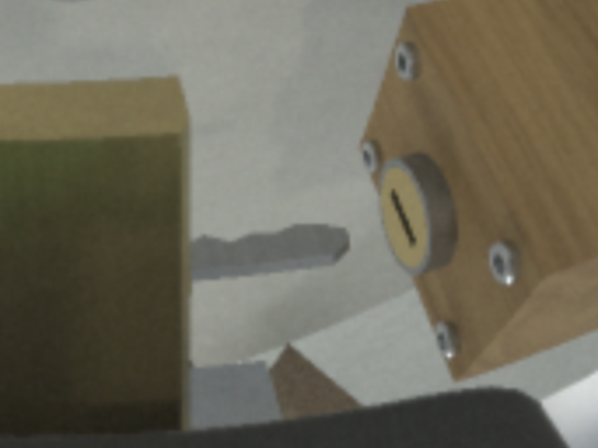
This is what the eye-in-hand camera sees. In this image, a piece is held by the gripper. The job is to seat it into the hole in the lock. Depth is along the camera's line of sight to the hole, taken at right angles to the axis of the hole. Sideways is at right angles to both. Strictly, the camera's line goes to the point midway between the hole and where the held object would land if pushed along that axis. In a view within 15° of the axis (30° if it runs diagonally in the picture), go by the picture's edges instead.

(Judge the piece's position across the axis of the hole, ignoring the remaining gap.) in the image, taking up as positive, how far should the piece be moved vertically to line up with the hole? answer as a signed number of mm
+1.0 mm
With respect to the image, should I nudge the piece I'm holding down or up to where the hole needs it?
up
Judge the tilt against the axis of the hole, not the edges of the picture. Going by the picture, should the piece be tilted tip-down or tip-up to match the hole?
tip-up
